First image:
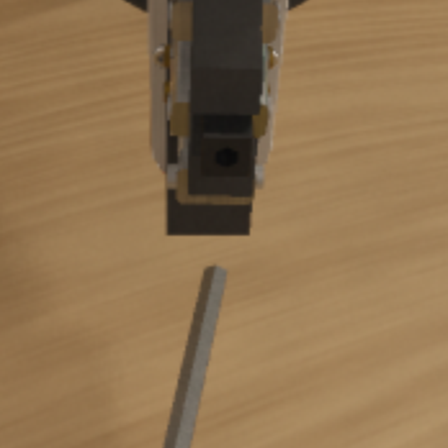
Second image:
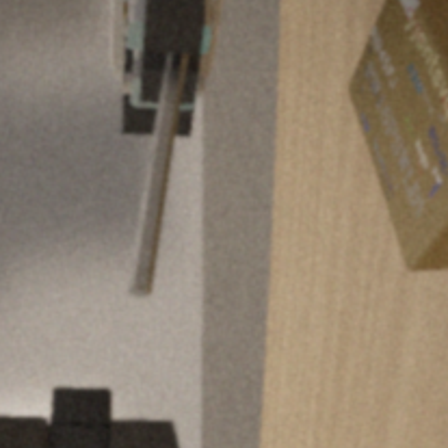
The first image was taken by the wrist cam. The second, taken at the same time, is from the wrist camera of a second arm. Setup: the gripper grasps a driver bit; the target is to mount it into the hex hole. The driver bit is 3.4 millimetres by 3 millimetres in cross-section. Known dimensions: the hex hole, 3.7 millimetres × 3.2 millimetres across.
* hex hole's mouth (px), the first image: [226, 157]
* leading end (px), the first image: [216, 272]
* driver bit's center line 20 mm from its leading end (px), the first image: [187, 401]
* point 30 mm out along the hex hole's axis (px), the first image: [232, 316]
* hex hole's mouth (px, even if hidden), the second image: [83, 398]
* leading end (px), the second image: [139, 293]
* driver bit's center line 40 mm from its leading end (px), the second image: [173, 79]
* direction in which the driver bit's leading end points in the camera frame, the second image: [-0.10, 0.94, -0.33]
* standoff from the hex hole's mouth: 15.9 mm
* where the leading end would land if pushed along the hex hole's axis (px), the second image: [136, 395]
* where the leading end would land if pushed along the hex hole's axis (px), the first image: [214, 195]
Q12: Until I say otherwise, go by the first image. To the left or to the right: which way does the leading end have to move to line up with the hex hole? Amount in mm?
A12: right, 1.8 mm
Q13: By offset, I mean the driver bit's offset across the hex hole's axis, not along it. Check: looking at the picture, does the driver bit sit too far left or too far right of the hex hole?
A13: Too far left
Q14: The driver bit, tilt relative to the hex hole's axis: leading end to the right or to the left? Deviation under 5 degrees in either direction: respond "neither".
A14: right
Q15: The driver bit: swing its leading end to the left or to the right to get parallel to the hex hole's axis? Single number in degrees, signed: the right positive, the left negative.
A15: -11
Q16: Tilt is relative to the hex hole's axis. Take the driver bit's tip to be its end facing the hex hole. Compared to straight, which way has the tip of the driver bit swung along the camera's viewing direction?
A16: Toward the camera
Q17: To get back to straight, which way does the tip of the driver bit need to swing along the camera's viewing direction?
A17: Away from the camera
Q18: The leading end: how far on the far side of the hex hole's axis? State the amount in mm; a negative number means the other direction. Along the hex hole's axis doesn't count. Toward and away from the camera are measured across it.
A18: 6.8
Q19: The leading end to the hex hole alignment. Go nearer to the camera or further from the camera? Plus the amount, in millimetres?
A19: nearer, 6.8 mm
